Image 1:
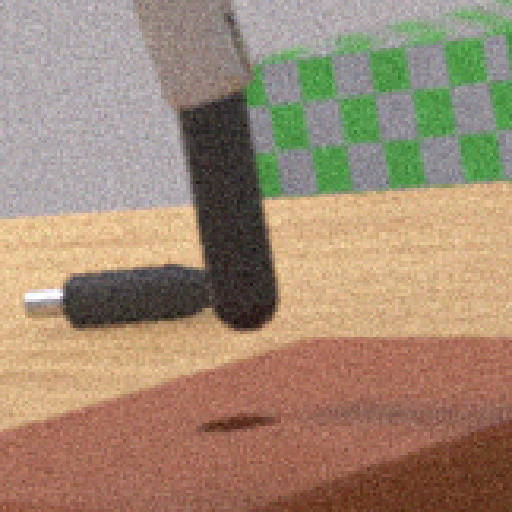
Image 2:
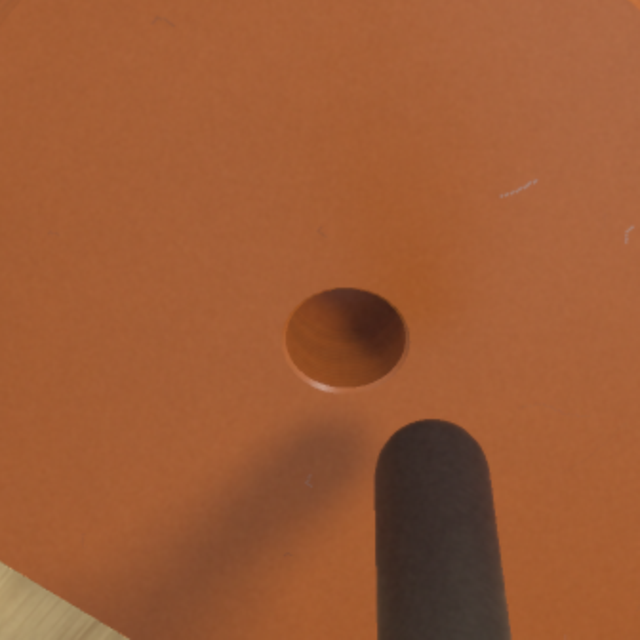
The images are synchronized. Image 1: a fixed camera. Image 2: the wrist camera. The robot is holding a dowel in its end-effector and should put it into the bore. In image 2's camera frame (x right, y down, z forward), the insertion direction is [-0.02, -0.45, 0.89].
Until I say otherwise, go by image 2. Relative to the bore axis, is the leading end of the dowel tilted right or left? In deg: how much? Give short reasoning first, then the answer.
Leading end at (429, 441)
10 mm back along its center line: (435, 529)
If it were straight, that would be at (436, 529)
The difference has a component of 0.4 px left
At about 13.7 px/mm, that's 0.4 / 13.7 = 0.0 mm
Its back end leans asin(0.0 / 10) = 0° that way
Final answer: 0 degrees
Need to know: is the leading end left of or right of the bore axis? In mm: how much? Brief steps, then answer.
Leading end at (429, 441), bore at (345, 341)
Gap along the axis ≈ 10.2 mm
Pushed straight in, it lands at (423, 365)
Its miss has a component of 77.0 px right
Scale that way ≈ 11.69 px/mm
Offset = 77.0 / 11.69 = 6.6 mm
Final answer: right, 6.6 mm
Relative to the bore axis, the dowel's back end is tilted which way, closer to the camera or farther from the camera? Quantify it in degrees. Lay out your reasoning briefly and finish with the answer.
If it were straight, the dowel would be seen about 39° from end-on
It's seen about 39° from end-on
Its back end leans 39 - 39 = 0°
Final answer: 0 degrees
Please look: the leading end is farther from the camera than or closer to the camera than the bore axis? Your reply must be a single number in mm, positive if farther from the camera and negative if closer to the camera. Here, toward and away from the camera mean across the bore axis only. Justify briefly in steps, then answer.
Image 2: leading end at (429, 441), bore at (345, 341)
Image 1: leading end at (250, 331), bore at (239, 422)
Let g be the gap along the axis, d the offset away from image 2's camera, and s the offset to the right in image 2
s ≈ 6.6 mm
In image 2 it looks 7.8 mm out along the axis: 0.58 g + 0.82 d - 0.04 s = 7.8
In image 1 it looks 11.1 mm out along the axis: 0.98 g - 0.02 d + 0.17 s = 11.1
Solving: g = 10.2 mm, d = 2.6 mm
Final answer: 2.6
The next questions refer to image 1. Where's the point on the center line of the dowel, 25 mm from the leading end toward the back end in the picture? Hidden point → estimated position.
(216, 136)
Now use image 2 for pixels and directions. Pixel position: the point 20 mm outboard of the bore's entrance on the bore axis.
(344, 502)
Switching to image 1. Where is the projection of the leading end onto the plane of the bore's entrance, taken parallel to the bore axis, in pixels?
(264, 409)
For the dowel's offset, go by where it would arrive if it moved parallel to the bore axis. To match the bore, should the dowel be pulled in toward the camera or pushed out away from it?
Pulled in
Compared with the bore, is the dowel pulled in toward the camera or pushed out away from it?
Pushed out
